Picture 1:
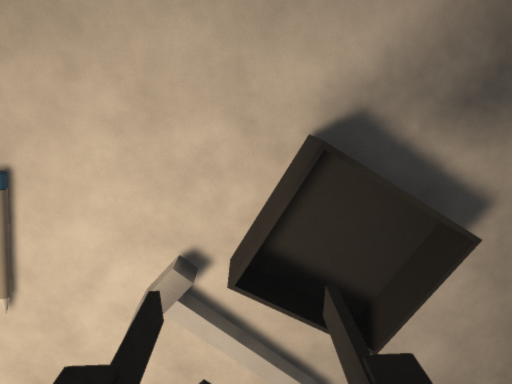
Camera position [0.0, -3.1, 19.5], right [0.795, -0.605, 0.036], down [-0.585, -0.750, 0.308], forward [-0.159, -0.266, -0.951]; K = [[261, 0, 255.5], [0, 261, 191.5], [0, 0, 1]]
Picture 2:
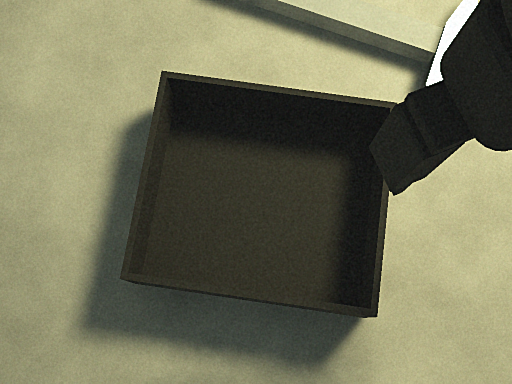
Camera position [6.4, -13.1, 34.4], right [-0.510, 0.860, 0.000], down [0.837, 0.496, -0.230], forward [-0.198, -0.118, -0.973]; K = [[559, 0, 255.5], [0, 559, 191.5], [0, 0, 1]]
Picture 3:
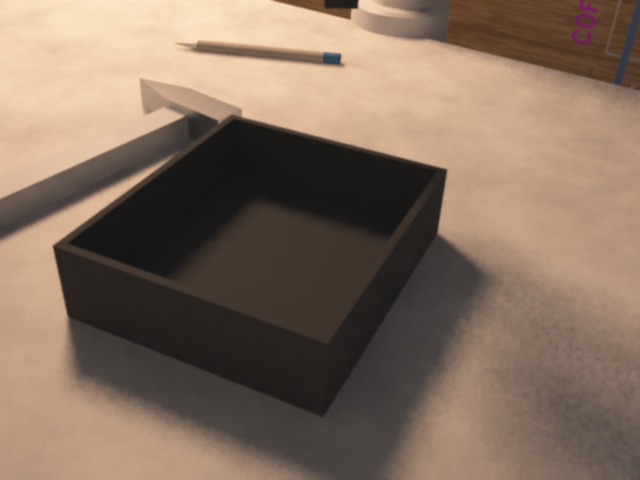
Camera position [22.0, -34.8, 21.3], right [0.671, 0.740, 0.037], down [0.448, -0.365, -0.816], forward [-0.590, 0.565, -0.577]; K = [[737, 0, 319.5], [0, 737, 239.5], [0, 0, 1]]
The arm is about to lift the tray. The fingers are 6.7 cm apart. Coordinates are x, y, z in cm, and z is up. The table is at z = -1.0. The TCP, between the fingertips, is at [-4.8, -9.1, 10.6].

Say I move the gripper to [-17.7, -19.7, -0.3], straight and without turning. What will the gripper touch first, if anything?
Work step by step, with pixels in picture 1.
Path of the gripper's tip: [243, 302] to [208, 359]
Height above the table: 11.6 cm to 0.7 cm
After 18.4 cm, a finger hits the hammer at [249, 362].
Answer: The hammer

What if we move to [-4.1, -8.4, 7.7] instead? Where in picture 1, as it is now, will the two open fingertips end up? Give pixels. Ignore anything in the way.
[180, 248] and [312, 244]

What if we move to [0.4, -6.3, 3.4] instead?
[230, 147] and [338, 146]
